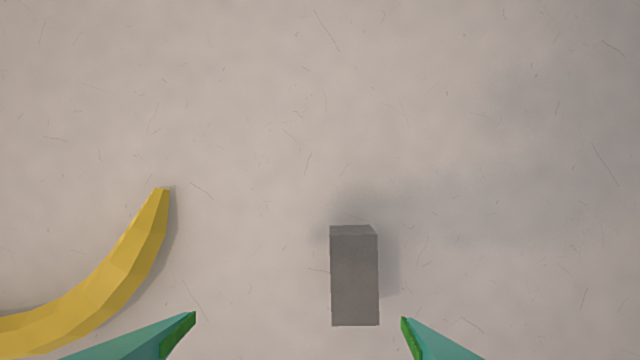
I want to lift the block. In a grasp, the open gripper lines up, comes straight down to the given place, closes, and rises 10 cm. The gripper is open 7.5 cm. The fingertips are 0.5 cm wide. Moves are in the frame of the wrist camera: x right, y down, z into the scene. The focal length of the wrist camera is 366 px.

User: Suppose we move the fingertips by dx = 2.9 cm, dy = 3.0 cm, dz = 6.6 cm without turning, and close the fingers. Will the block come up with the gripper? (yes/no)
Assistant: no

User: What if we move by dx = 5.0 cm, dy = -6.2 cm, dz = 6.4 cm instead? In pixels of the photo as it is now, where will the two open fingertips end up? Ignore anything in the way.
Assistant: (327, 158) and (467, 160)

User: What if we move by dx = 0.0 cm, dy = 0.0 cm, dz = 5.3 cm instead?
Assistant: (231, 278) and (377, 281)
